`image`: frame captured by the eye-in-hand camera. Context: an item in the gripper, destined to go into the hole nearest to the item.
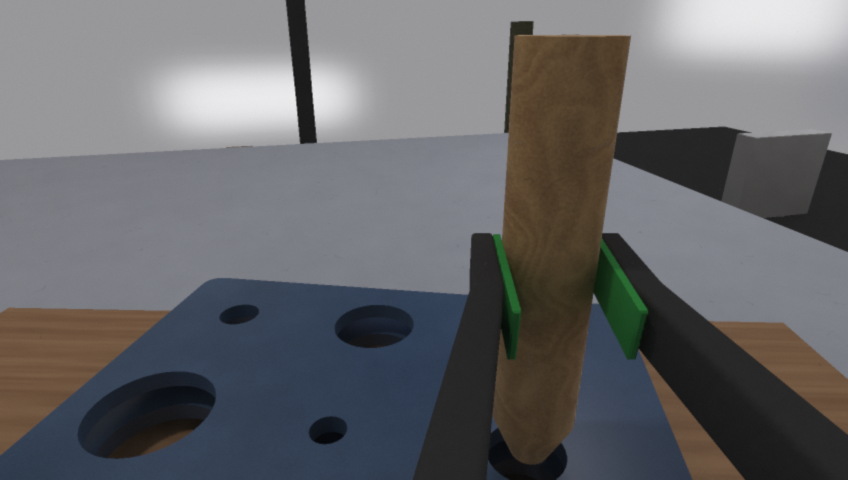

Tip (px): (528, 449)
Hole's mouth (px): (525, 451)
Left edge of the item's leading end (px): (510, 446)
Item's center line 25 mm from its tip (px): (535, 385)
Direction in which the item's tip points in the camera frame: [0.00, 0.92, 0.39]
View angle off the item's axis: 45°
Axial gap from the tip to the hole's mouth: 1.3 mm
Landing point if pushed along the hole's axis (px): (528, 453)
